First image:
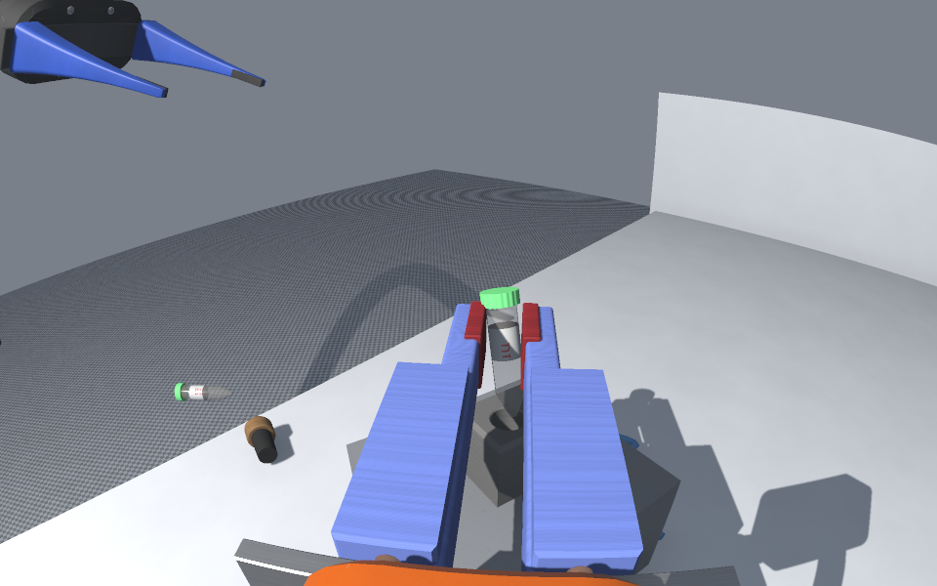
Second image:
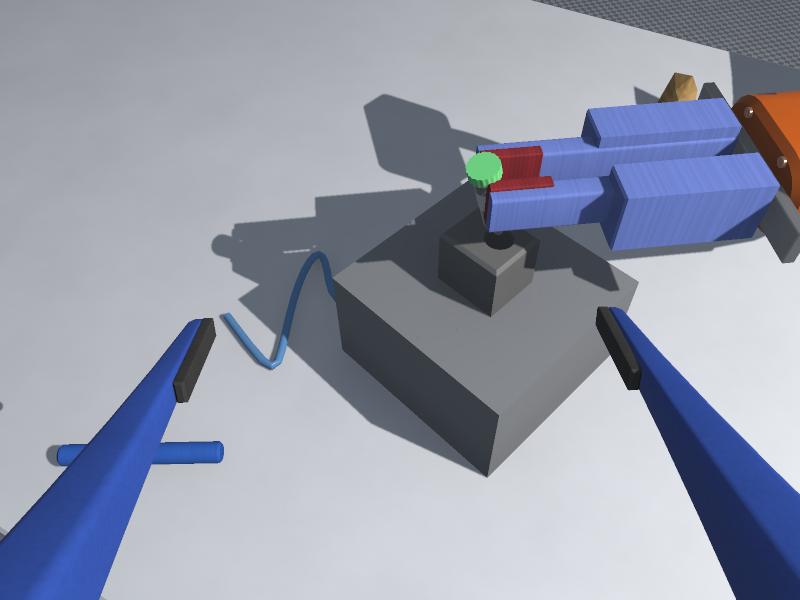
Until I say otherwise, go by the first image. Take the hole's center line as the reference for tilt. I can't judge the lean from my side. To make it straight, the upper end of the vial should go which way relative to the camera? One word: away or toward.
toward
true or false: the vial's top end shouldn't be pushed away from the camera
true
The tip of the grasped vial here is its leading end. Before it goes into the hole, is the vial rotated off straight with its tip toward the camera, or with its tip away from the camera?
It's rotated with its tip toward the camera.
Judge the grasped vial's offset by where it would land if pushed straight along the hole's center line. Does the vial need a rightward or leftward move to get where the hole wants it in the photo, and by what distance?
Leftward, 2 mm
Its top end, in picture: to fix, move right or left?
right
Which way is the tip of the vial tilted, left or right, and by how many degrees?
Right, 8 degrees
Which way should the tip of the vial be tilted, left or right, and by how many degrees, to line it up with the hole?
Left, 8 degrees
